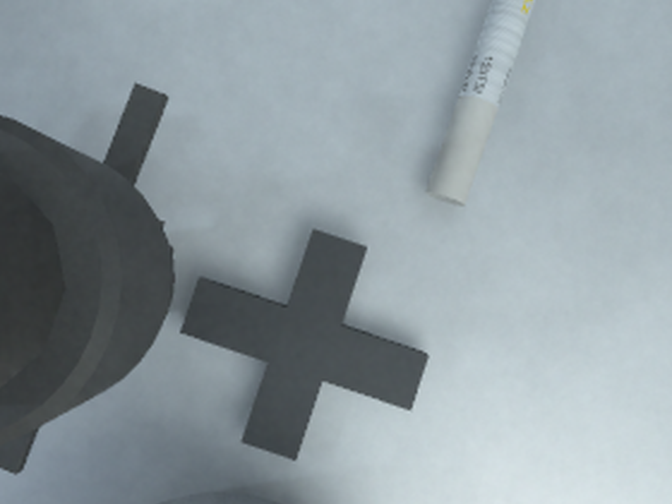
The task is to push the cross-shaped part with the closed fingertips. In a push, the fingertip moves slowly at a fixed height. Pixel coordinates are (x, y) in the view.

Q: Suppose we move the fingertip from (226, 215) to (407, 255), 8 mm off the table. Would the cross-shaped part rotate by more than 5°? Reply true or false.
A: true
